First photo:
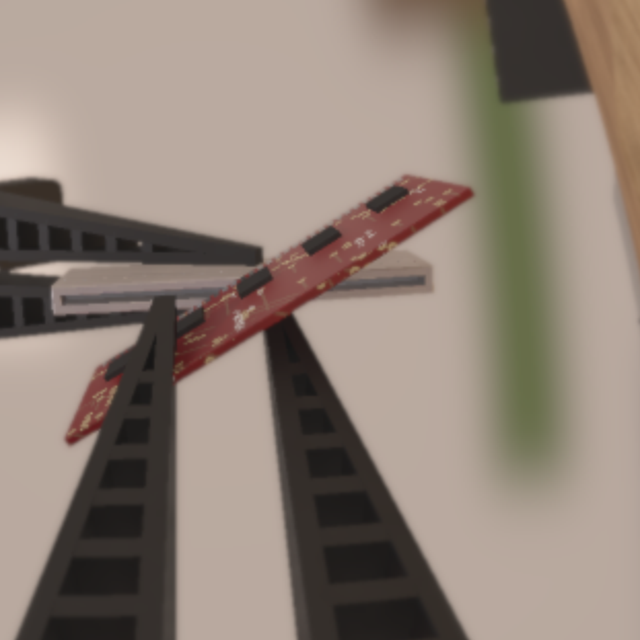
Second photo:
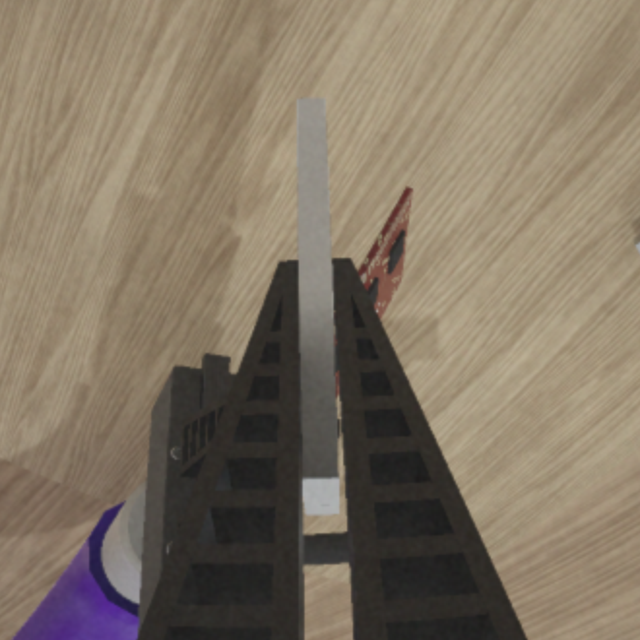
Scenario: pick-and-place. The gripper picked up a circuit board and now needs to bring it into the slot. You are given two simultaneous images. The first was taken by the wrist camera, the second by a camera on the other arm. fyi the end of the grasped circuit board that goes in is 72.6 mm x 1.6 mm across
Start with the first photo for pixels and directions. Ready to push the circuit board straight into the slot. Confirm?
No. Turn the circuit board 29° clockwise, as seen from its back end. Move the circuit board 1.4 mm left and 3.3 mm down in the image. Then guide it straight in.
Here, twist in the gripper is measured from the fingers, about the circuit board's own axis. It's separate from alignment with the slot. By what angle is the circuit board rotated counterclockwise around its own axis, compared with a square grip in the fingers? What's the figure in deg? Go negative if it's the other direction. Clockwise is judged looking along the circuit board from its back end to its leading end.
29
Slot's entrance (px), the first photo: (244,291)
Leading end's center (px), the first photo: (251,275)
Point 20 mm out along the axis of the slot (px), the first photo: (249,312)
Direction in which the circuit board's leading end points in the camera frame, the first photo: [-0.01, -0.12, 0.99]
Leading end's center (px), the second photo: (334,318)
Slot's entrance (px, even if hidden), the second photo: (318,324)
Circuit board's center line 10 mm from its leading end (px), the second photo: (334,339)
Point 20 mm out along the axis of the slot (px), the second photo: (320,365)
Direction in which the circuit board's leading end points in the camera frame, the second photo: [-0.05, -0.57, -0.82]
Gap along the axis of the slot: 0.4 mm
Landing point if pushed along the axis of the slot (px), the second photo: (334,317)
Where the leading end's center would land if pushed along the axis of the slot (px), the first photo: (251,274)
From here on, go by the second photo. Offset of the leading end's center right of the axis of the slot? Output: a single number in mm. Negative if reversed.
3.2
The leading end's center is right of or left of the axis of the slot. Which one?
Right
